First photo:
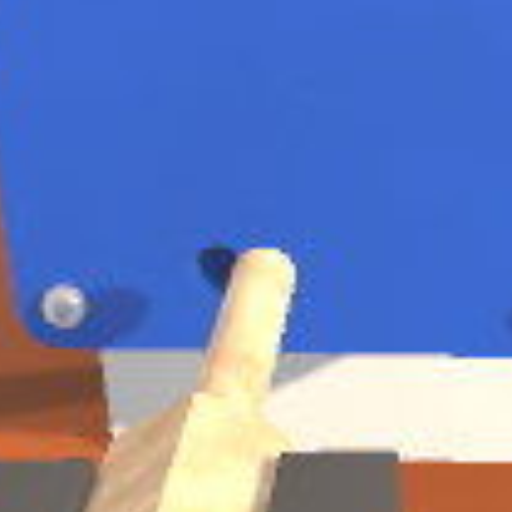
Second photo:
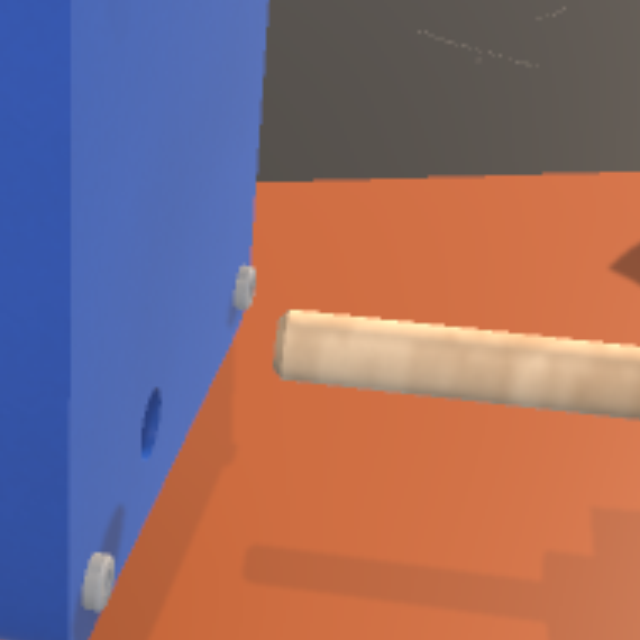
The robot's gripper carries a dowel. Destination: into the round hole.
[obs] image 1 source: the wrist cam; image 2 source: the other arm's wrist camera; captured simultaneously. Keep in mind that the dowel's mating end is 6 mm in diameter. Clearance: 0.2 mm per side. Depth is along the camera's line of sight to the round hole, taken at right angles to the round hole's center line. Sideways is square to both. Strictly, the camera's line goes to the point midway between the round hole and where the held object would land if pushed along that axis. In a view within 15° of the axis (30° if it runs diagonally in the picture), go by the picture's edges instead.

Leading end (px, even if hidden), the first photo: (265, 270)
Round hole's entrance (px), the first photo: (219, 273)
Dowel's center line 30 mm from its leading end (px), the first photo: (213, 453)
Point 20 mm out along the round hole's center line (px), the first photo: (164, 379)
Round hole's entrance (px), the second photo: (151, 424)
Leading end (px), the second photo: (276, 343)
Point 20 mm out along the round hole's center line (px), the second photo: (387, 464)
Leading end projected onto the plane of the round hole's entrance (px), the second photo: (175, 327)
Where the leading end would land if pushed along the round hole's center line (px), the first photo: (285, 228)
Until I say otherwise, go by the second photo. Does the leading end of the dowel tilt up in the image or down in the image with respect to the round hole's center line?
Down
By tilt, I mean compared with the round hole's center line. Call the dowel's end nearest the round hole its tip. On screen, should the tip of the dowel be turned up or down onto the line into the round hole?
up
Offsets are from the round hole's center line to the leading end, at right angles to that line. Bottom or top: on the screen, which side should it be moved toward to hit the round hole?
bottom
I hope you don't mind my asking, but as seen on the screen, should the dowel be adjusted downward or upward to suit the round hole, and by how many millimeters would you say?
Downward, 8.5 mm
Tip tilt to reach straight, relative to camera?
4.3° away from the camera.
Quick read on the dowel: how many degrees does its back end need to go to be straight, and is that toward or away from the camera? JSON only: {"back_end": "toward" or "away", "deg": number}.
{"back_end": "toward", "deg": 4.3}
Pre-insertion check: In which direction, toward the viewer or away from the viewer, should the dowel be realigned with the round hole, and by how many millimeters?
Toward the viewer, 3.6 mm
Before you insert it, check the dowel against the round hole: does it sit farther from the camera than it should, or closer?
Farther
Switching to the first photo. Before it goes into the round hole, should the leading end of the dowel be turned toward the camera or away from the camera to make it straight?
toward
